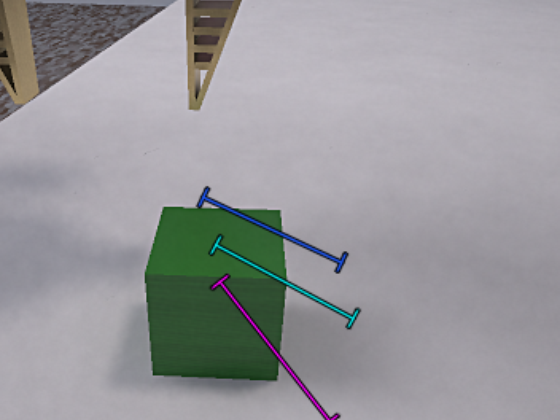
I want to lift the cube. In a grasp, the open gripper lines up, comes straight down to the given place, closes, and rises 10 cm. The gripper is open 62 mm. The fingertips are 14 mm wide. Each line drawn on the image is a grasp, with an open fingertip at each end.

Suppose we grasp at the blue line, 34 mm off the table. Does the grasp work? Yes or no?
No
